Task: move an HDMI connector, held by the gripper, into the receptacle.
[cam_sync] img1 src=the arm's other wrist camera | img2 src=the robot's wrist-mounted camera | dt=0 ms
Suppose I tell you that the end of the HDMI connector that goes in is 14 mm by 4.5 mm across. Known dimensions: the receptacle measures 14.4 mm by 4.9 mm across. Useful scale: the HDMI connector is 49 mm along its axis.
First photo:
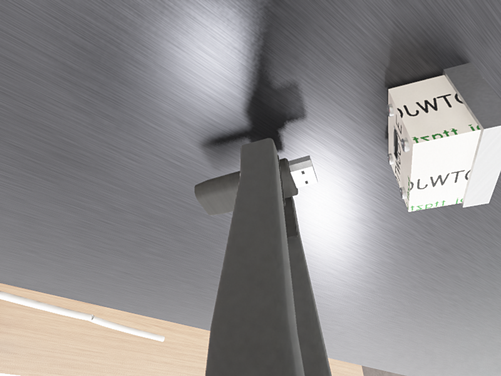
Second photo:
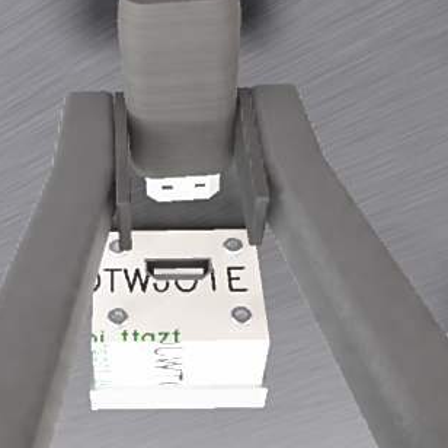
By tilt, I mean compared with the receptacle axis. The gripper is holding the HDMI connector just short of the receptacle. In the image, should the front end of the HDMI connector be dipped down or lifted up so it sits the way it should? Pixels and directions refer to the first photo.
down
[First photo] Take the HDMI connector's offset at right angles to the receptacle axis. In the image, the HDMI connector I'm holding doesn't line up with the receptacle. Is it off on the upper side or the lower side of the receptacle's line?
lower
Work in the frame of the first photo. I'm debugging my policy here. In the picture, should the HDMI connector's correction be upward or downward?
Upward
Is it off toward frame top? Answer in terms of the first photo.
No
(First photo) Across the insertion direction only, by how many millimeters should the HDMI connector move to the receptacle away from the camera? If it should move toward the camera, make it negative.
+2.8 mm
